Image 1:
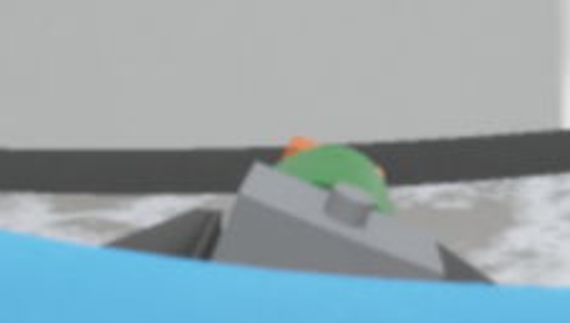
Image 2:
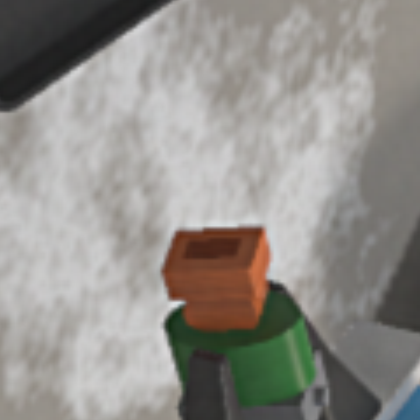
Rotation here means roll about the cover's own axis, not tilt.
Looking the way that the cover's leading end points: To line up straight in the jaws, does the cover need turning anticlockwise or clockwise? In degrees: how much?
18 deg anticlockwise
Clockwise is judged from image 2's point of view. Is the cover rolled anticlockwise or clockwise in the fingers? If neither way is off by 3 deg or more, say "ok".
anticlockwise
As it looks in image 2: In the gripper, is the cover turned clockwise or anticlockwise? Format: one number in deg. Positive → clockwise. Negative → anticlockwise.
-18
